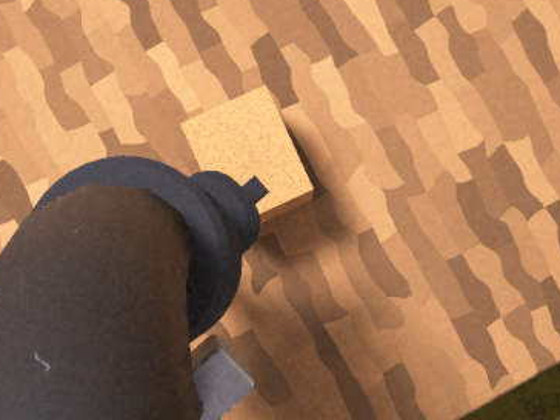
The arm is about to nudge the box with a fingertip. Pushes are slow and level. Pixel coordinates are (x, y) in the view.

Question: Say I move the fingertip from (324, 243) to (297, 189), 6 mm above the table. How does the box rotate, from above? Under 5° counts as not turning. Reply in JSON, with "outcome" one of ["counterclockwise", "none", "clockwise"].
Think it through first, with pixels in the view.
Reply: In the view, it goes mostly up.
The center of mass is at (250, 164). Projected to the push's height, it's at (253, 170).
The push's line passes right of the center of mass.
Pushing up, right of the center of mass, turns it counterclockwise.
Answer: {"outcome": "counterclockwise"}
